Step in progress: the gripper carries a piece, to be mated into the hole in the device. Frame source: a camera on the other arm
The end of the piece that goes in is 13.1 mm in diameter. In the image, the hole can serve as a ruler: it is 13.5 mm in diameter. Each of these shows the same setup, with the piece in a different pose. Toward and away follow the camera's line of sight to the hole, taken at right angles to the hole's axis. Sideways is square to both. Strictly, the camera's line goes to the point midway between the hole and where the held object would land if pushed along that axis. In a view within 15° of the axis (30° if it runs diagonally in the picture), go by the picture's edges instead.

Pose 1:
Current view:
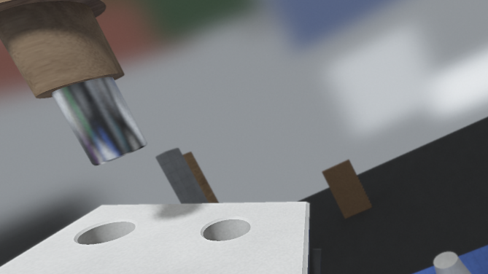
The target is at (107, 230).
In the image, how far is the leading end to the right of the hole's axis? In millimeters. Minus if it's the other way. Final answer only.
5
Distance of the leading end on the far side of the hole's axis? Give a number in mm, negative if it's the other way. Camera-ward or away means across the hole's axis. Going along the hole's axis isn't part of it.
-7
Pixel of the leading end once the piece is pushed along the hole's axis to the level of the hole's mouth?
(130, 234)

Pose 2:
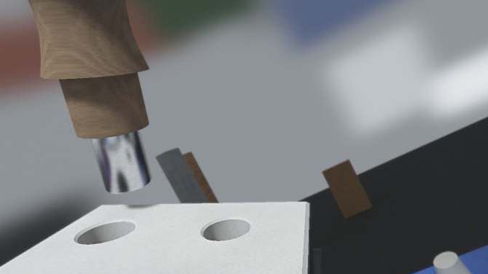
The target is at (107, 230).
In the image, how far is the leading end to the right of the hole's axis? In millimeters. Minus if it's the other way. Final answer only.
7
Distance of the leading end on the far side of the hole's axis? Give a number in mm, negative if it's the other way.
14
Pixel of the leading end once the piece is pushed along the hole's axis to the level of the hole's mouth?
(132, 207)

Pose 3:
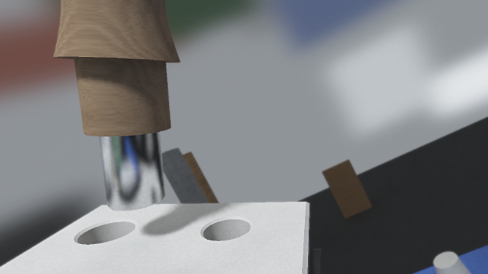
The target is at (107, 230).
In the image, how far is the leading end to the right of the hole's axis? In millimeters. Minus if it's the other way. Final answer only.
7
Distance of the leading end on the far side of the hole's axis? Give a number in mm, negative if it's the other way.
-11
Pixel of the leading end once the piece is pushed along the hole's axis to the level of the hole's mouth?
(141, 238)

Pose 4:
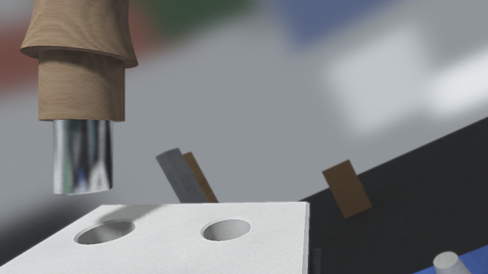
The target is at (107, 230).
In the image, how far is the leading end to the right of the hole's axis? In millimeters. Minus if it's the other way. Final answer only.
-4
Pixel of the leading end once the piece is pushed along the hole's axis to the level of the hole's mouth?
(90, 231)

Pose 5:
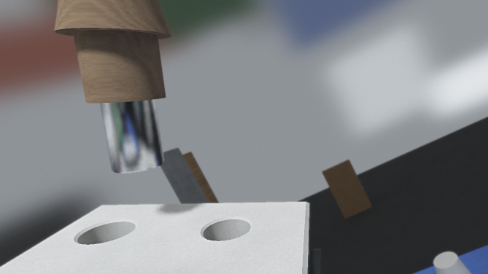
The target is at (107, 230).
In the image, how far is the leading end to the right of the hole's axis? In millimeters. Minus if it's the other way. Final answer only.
9
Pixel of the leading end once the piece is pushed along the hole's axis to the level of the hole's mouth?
(144, 223)

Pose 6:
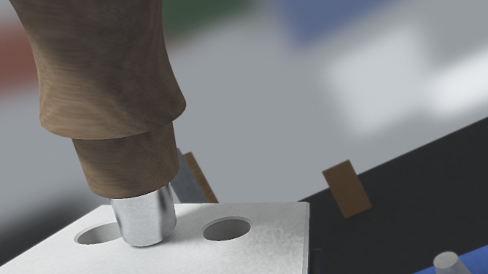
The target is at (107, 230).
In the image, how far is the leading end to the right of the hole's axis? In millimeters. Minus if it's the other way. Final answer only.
10
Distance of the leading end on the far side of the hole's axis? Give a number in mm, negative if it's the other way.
-12
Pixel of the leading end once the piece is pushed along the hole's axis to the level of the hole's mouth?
(151, 237)

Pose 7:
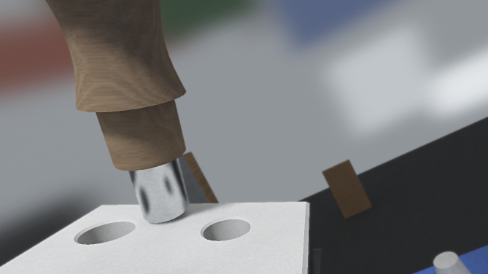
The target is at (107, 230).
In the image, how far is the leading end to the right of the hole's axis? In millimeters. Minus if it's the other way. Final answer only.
15
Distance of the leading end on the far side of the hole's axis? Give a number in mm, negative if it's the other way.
1
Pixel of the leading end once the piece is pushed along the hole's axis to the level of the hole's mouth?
(167, 215)

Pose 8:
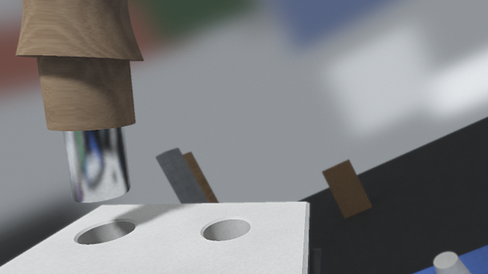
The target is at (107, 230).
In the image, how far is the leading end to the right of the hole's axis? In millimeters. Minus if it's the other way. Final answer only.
0
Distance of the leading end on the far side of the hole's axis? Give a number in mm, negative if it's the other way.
0
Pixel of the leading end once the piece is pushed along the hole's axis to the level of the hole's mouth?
(107, 230)
